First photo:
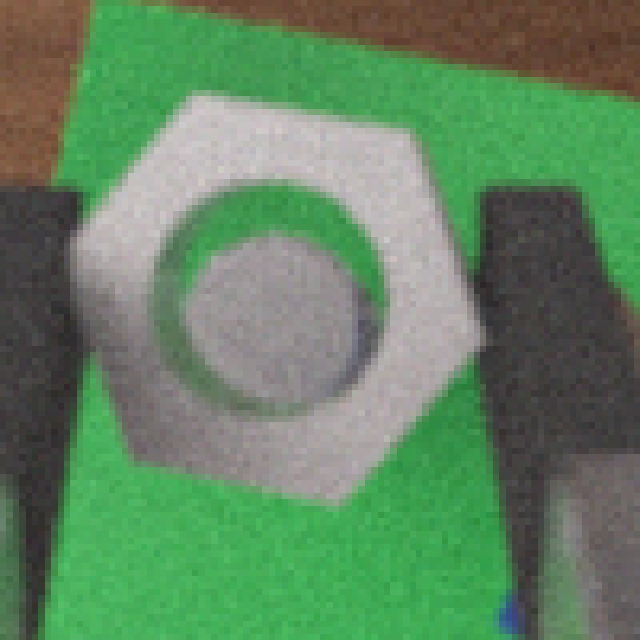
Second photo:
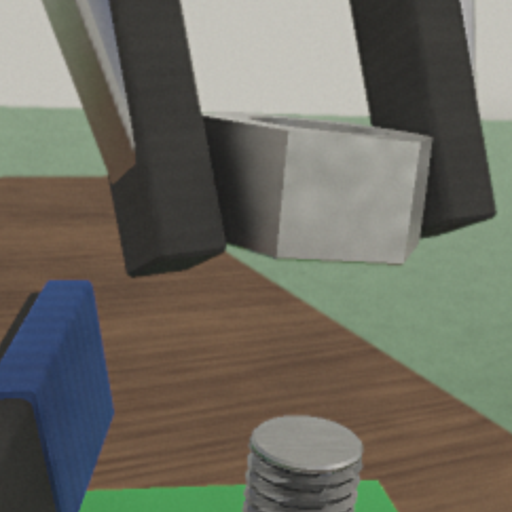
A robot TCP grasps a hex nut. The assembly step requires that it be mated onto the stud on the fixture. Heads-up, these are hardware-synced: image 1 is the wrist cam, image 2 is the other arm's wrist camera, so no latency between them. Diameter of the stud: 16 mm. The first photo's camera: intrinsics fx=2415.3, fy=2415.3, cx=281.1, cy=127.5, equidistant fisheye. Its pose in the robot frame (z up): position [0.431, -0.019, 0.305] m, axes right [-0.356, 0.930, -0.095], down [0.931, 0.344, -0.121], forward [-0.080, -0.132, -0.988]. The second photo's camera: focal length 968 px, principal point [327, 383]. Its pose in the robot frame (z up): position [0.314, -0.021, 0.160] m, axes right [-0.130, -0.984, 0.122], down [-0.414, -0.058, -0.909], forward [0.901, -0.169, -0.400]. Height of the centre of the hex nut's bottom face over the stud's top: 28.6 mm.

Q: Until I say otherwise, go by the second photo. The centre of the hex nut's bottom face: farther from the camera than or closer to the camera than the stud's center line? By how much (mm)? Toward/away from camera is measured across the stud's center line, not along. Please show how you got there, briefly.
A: Leading end at [307, 240], stud at [307, 439]
Gap along the axis ≈ 28.6 mm
Pushed straight on, it lands at [282, 447]
Its miss has a component of 11.0 px closer to the camera
Scale that way ≈ 3.4 px/mm
Offset = 11.0 / 3.4 = 3.2 mm
Answer: Closer, 3.2 mm

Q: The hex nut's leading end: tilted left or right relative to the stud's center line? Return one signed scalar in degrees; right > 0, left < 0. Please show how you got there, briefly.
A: Leading end at [307, 240]
10 mm back along its center line: [315, 156]
If it were straight, that would be at [316, 158]
The difference has a component of 1.1 px left
At about 8.51 px/mm, that's 1.1 / 8.51 = 0.1 mm
Its rear end leans asin(0.1 / 10) = 1° that way, so its leading end points right
Answer: 1

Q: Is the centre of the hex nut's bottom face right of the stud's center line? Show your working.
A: Leading end at [307, 240], stud at [307, 439]
Gap along the axis ≈ 28.6 mm
Pushed straight on, it lands at [282, 447]
Its miss has a component of 23.8 px left
Scale that way ≈ 7.43 px/mm
Offset = 23.8 / 7.43 = 3.2 mm
Answer: No

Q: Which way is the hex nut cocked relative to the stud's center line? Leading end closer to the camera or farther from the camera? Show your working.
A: Leading end at [307, 240]
10 mm back along its center line: [315, 156]
If it were straight, that would be at [316, 158]
The difference has a component of 1.5 px farther from the camera
At about 1.6 px/mm, that's 1.5 / 1.6 = 0.9 mm
Its rear end leans asin(0.9 / 10) = 5° that way, so its leading end points closer to the camera
Answer: Closer

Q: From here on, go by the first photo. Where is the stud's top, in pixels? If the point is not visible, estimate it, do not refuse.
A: [272, 324]

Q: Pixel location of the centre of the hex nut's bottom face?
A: [293, 292]

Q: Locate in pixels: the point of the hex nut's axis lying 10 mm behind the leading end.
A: [274, 297]

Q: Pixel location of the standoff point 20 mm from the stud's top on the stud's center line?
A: [246, 314]

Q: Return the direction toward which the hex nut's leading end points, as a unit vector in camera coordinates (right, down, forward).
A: [0.13, 0.03, 0.99]

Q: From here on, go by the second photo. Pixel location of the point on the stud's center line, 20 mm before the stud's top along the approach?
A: [325, 301]

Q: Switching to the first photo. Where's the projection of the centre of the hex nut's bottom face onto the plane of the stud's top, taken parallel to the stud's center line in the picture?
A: [323, 310]
